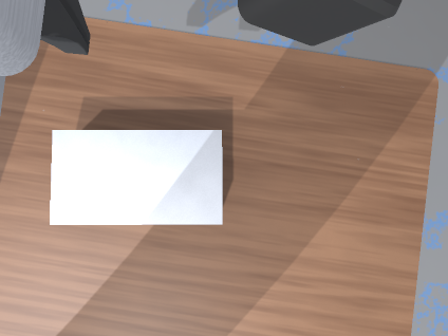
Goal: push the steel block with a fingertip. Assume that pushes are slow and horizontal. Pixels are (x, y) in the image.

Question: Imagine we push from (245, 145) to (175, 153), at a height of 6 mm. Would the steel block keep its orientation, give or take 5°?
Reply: No.

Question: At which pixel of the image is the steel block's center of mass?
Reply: (141, 176)
